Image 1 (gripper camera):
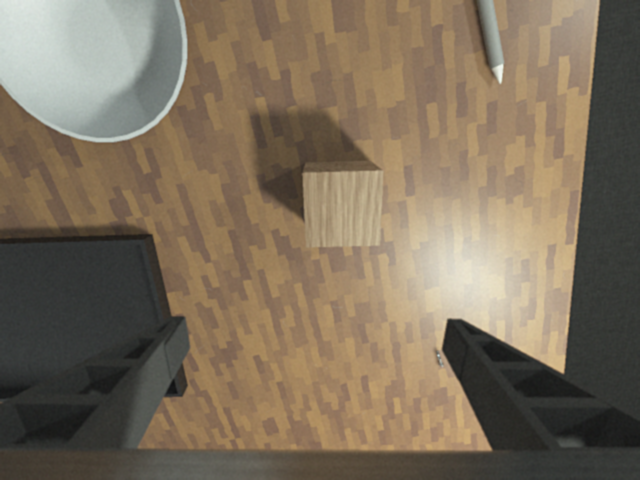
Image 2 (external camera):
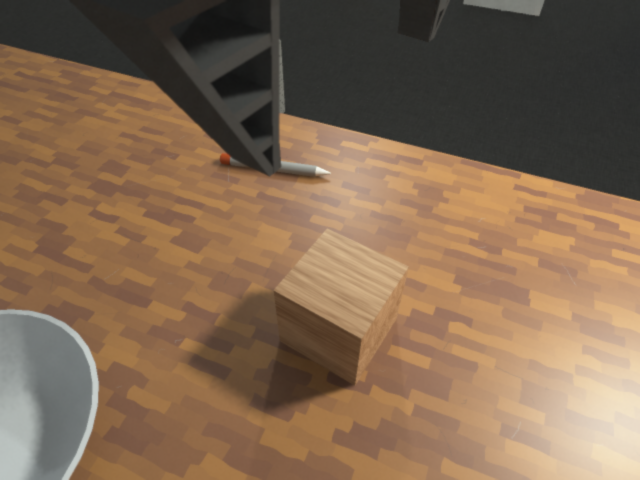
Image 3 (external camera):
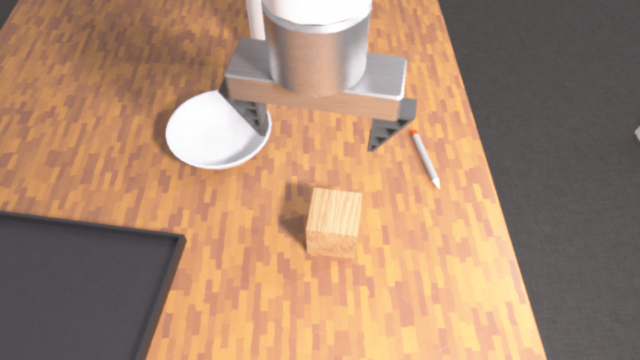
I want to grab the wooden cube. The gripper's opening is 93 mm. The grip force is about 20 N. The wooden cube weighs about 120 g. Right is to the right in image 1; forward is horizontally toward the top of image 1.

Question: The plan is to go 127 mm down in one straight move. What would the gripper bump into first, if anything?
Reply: Nothing
